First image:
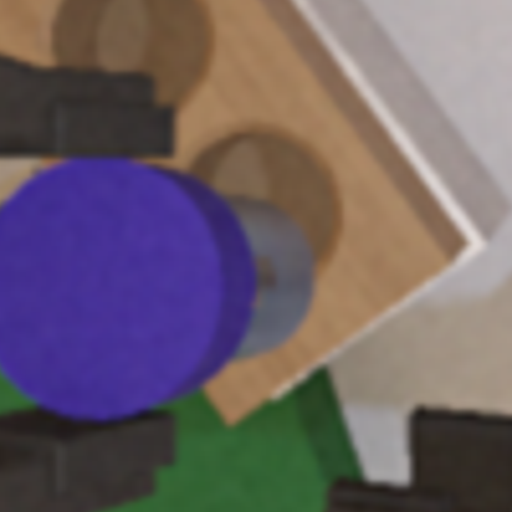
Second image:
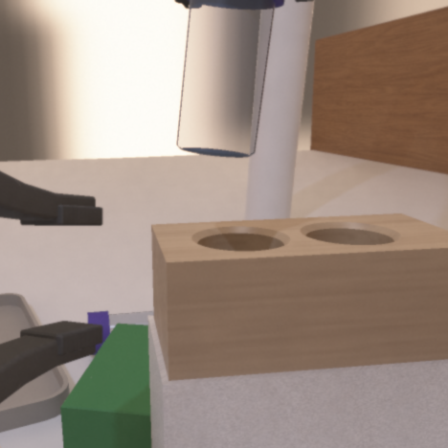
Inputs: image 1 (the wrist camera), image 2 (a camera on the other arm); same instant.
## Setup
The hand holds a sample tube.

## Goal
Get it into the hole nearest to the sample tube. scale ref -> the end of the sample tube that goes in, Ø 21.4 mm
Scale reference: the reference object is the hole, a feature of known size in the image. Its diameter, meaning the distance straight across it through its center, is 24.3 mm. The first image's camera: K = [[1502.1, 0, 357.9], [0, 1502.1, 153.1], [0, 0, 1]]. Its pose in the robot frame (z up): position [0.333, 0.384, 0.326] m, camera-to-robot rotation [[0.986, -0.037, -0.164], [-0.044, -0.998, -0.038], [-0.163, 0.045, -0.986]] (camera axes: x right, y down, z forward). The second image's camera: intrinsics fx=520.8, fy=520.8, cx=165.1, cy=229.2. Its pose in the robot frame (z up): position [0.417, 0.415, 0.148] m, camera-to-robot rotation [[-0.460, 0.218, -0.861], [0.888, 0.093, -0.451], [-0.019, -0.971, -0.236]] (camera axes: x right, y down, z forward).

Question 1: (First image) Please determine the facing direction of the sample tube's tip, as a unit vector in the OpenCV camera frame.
[0.20, 0.06, 0.98]
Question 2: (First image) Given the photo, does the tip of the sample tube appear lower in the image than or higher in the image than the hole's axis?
Lower
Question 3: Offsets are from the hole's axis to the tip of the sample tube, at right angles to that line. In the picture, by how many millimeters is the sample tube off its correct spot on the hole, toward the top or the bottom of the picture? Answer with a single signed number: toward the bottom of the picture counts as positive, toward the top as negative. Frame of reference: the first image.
+6.2 mm
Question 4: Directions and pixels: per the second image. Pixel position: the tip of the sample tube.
[214, 152]
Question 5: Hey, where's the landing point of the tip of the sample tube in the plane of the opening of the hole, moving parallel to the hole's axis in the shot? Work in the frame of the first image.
[277, 256]
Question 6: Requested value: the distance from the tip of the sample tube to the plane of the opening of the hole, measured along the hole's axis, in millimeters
24.1
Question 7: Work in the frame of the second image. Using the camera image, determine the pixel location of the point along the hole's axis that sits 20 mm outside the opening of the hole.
[241, 166]
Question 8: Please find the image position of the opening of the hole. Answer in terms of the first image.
[251, 214]
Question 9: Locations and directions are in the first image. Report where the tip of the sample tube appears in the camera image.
[238, 277]
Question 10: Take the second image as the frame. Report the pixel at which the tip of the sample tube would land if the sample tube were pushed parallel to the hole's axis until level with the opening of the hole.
[214, 238]
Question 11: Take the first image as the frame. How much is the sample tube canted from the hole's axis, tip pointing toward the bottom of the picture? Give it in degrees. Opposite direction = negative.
6
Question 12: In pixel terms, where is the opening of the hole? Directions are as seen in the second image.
[240, 237]
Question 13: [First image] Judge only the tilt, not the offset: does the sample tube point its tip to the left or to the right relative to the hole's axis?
Right
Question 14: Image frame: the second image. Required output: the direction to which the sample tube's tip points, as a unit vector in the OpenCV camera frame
[-0.09, 0.96, 0.26]
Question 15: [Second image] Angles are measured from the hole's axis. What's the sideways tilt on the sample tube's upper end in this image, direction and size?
Right, 6°
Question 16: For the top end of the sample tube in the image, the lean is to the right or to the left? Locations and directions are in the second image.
right
